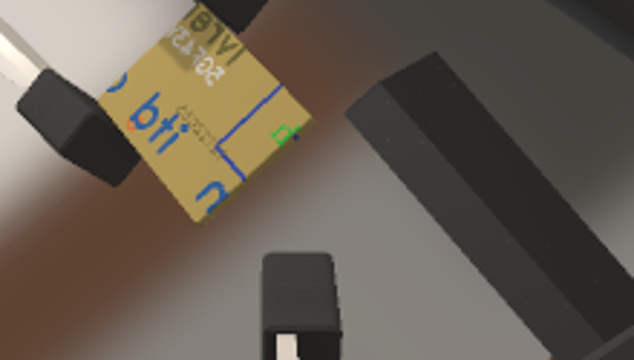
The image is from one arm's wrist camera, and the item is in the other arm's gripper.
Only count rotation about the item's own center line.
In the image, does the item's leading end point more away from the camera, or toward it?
Toward
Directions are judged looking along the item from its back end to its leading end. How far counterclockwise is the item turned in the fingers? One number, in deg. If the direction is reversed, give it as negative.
4
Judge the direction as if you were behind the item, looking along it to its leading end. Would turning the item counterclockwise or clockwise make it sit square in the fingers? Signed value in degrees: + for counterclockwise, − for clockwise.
-4
